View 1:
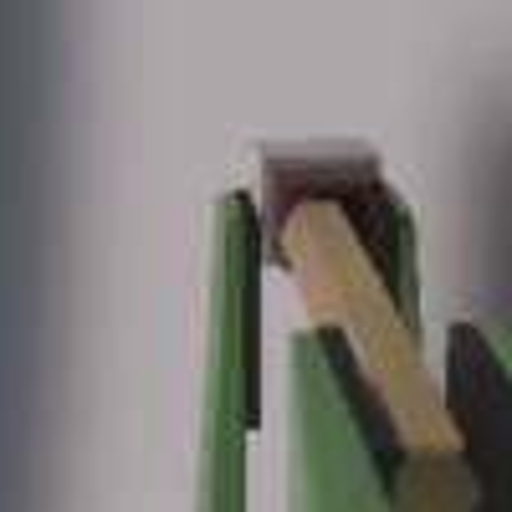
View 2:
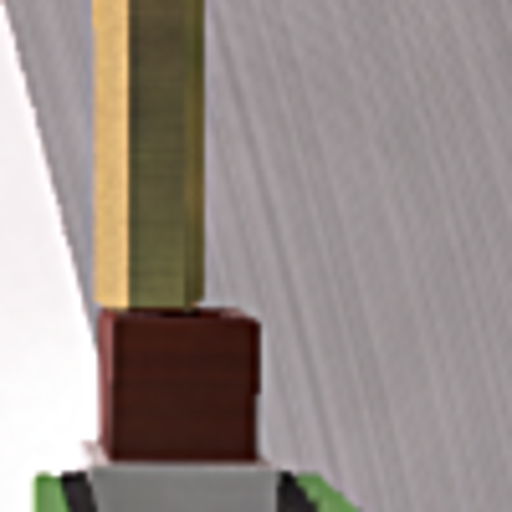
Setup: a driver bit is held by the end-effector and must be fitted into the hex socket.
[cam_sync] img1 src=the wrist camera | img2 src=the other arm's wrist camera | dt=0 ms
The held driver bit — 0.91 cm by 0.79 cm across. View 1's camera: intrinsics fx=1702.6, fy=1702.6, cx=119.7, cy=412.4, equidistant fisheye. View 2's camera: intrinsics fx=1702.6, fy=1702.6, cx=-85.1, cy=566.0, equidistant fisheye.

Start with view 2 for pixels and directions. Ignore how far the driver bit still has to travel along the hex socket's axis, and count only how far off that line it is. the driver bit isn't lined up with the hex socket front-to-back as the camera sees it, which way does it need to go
back, away from the camera
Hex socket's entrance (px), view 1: [336, 227]
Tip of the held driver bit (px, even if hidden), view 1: [317, 233]
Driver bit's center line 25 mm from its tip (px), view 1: [343, 292]
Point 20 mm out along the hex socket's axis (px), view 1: [363, 260]
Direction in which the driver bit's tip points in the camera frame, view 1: [0.00, -0.35, 0.94]
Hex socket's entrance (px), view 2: [178, 311]
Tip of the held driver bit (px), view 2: [150, 306]
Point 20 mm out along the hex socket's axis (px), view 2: [181, 73]
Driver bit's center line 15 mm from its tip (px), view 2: [150, 127]
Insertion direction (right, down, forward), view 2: [0.00, 0.97, 0.24]
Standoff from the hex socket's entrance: 0.4 mm
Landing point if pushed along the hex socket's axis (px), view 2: [150, 311]
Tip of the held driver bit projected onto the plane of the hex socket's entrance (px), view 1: [316, 233]

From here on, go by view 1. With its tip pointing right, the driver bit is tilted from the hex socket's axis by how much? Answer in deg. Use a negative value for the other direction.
+1
